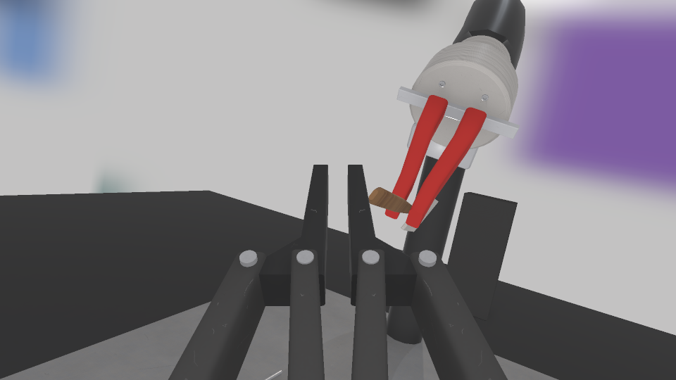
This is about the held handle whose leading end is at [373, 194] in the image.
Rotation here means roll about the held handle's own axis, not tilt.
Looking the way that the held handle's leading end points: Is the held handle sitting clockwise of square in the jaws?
No
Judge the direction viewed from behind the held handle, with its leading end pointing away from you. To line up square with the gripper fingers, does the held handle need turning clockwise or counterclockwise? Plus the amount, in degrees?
Clockwise, 16.0°
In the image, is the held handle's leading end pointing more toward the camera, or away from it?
Toward
